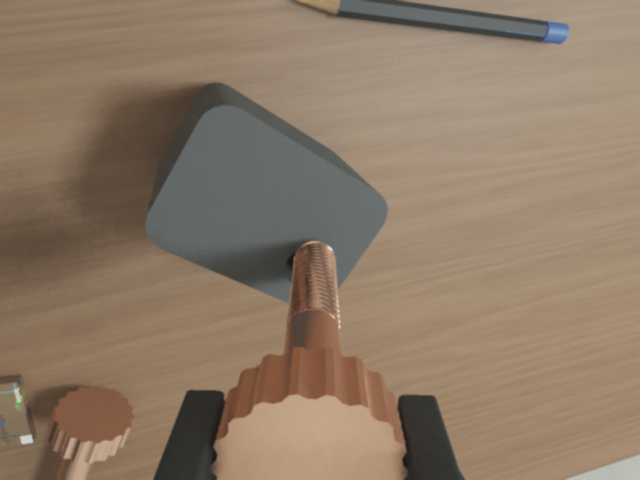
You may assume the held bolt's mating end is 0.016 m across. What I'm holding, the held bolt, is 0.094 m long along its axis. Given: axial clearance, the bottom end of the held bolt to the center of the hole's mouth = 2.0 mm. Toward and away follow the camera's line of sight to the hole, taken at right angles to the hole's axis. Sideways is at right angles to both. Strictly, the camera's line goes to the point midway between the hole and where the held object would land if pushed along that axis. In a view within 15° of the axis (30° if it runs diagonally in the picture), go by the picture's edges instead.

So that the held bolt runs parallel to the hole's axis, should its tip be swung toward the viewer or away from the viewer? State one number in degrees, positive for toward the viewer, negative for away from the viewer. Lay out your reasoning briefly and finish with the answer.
Tip at [314, 258]
50 mm back along its center line: [312, 336]
If it were straight, that would be at [356, 337]
The difference has a component of 17.0 px toward the viewer
At about 2.71 px/mm, that's 17.0 / 2.71 = 6.3 mm
Its back end leans asin(6.3 / 50) = 7° that way, so its tip points away from the viewer
Answer: 7

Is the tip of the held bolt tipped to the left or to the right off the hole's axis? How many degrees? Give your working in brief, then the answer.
Tip at [314, 258]
50 mm back along its center line: [312, 336]
If it were straight, that would be at [356, 337]
The difference has a component of 37.9 px to the left
At about 3.51 px/mm, that's 37.9 / 3.51 = 10.8 mm
Its back end leans asin(10.8 / 50) = 12° that way, so its tip points to the right
Answer: Right, 12°

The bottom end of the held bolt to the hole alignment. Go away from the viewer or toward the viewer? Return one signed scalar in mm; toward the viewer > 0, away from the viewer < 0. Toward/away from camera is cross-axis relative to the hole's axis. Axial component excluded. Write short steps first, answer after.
Tip at [314, 258], hole at [305, 267]
Gap along the axis ≈ 2.0 mm
Pushed straight in, it lands at [313, 256]
Its miss has a component of 6.7 px toward the viewer
Scale that way ≈ 2.21 px/mm
Offset = 6.7 / 2.21 = 3.0 mm
Answer: -3.0
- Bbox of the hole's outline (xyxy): [284, 248, 326, 286]
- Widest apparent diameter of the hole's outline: 43 px
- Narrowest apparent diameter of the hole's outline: 37 px
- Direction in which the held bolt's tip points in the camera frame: [0.00, -0.40, 0.92]
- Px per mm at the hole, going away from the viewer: 2.2
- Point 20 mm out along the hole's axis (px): [318, 294]
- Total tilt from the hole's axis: 14°
